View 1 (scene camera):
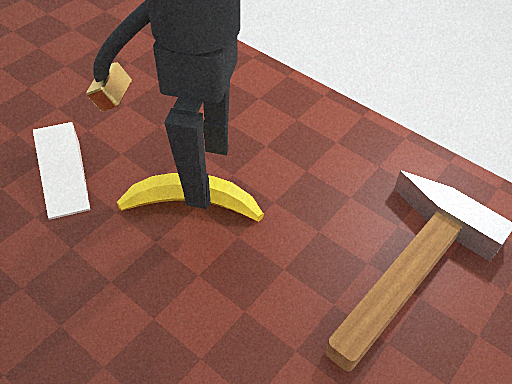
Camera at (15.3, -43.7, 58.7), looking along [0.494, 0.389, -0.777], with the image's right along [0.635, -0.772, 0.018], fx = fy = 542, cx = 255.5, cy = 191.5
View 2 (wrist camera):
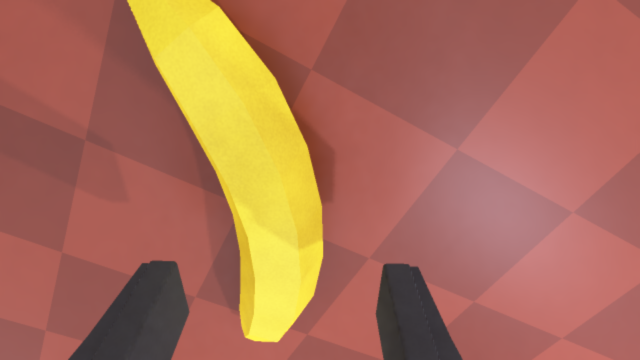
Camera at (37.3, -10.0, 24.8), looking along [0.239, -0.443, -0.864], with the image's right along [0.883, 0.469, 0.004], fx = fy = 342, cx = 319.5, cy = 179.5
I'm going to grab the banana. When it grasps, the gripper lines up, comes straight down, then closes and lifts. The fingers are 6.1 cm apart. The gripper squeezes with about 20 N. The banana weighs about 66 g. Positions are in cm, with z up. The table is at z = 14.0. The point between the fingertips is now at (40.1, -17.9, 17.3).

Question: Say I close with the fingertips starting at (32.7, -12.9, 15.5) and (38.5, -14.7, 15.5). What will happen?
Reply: A finger hits the banana on the way in.
